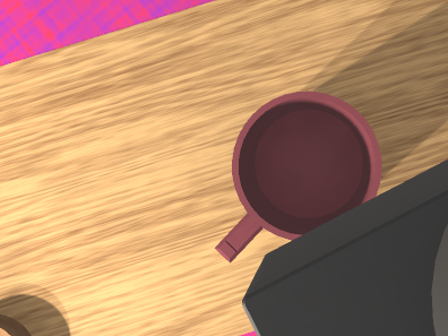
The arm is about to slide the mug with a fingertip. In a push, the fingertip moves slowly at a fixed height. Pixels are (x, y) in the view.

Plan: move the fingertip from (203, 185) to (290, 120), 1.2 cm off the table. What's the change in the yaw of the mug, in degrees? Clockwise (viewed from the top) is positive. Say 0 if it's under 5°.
47
